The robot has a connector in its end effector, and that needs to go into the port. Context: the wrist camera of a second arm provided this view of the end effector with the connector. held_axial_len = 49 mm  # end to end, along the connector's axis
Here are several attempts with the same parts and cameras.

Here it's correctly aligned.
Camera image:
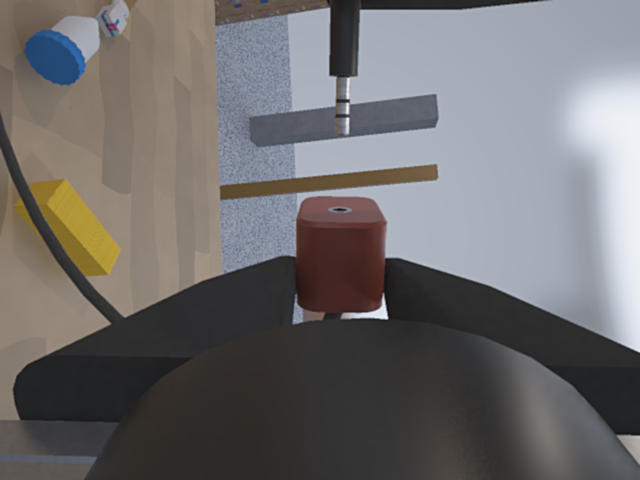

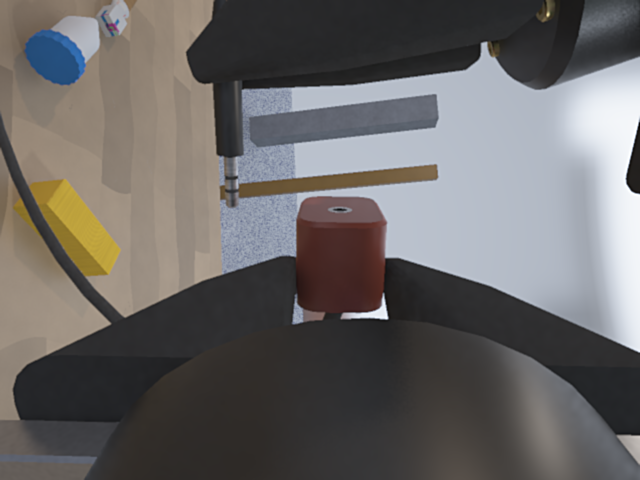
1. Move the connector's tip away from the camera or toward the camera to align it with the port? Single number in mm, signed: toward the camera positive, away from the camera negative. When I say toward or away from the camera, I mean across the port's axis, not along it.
4

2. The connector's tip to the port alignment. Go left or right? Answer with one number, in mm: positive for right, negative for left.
29

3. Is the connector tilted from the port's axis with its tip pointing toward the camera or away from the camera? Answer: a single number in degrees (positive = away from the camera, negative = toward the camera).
4

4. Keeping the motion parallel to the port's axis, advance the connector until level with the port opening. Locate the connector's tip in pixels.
(232, 207)

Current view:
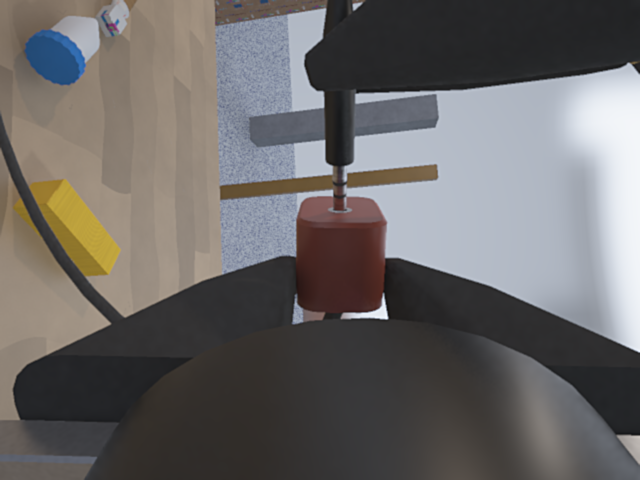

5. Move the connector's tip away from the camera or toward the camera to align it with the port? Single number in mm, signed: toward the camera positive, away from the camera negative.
-2

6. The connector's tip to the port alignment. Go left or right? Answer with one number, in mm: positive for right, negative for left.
0

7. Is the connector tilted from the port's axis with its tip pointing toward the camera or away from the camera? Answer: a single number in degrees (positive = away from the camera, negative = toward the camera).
20

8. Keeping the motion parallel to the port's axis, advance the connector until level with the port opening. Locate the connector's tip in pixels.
(339, 211)

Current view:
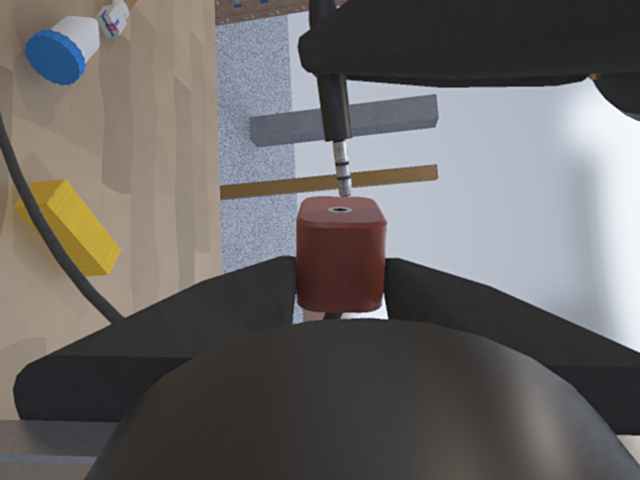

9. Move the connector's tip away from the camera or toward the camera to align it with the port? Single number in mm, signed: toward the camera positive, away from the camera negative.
-3

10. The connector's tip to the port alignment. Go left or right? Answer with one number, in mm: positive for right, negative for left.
-1

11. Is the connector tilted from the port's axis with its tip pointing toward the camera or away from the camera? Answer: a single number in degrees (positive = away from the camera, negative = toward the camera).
0

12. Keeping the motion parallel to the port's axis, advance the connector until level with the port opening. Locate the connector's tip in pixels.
(345, 213)

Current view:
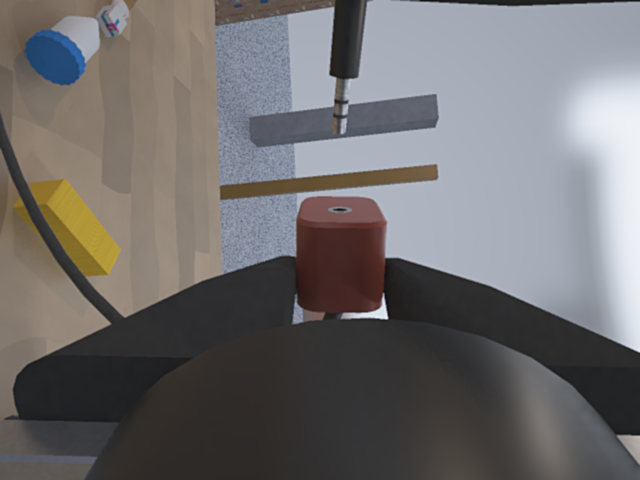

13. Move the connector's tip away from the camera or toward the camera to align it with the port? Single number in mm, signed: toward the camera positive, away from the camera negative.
1

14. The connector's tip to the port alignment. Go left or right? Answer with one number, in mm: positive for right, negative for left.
1

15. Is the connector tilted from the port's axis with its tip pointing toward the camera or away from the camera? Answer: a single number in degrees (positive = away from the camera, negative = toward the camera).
17

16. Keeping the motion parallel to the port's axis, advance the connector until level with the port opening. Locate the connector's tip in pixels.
(336, 209)

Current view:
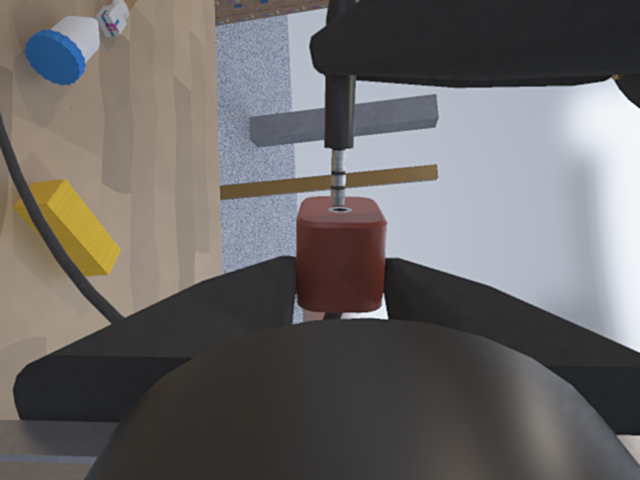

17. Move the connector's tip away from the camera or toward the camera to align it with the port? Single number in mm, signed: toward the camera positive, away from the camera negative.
-8

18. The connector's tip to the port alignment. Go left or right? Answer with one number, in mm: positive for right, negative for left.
1

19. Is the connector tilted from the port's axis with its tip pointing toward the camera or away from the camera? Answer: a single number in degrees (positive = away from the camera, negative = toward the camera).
0

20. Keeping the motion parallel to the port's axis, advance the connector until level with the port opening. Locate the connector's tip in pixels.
(337, 216)

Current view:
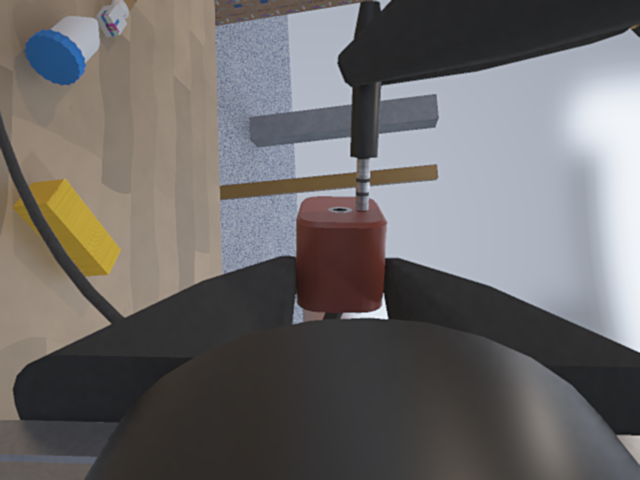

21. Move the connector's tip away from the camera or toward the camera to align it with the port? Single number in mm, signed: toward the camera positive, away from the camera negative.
-1

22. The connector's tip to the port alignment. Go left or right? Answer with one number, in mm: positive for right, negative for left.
-6

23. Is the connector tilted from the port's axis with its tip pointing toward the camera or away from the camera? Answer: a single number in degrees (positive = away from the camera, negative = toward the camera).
0

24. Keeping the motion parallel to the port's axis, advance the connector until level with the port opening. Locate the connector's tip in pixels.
(361, 211)

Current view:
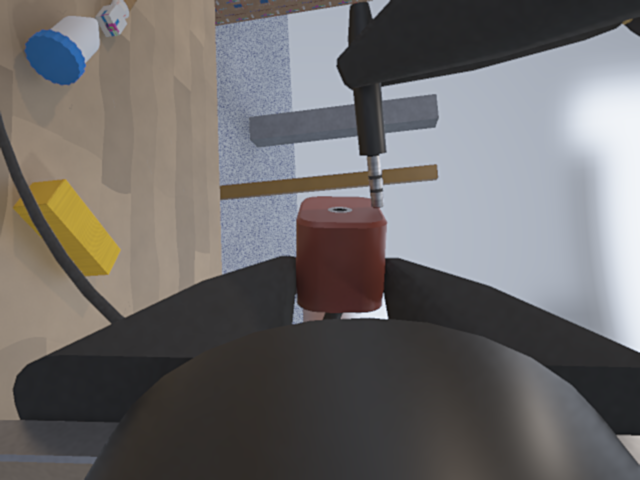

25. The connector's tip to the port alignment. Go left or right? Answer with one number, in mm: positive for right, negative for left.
-10

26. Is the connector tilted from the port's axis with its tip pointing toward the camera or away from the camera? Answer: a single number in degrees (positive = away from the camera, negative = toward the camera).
-1

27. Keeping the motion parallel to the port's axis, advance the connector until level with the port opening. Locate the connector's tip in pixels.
(377, 210)
